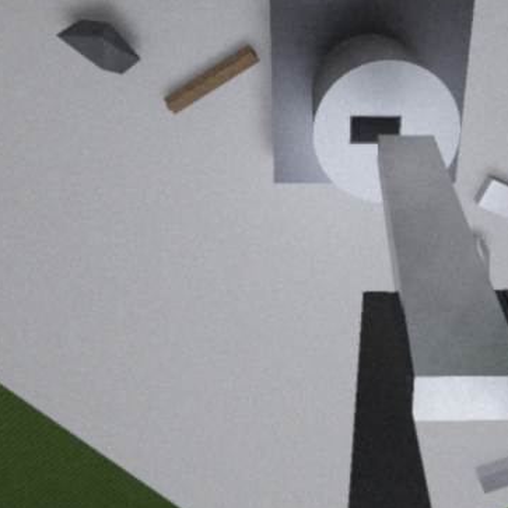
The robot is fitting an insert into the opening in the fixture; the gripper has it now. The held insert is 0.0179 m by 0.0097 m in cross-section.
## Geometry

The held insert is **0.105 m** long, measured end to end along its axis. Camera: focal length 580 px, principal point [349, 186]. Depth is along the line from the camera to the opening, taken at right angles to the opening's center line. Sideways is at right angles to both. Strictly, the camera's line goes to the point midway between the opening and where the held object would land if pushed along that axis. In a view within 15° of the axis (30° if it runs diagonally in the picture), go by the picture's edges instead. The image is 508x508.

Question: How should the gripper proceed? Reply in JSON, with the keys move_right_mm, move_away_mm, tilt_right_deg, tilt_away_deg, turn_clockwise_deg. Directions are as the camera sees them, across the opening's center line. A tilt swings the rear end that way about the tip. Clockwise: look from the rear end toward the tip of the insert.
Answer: {"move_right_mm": -6.9, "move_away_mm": 1.6, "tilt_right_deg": 4, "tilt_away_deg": -2, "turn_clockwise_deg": 2}
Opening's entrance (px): [375, 130]
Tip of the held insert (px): [405, 148]
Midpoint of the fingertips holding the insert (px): [443, 304]
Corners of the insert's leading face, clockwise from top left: [377, 135], [433, 134], [431, 162], [377, 162]
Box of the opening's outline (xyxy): [351, 116, 400, 142]
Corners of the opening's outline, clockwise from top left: [351, 116], [400, 117], [398, 142], [351, 142]
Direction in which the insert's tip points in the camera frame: [-0.01, -0.44, 0.90]
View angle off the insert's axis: 23.5°
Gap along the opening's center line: 35 mm
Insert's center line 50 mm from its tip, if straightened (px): [437, 214]
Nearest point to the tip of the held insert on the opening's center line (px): [387, 161]
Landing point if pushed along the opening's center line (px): [390, 119]
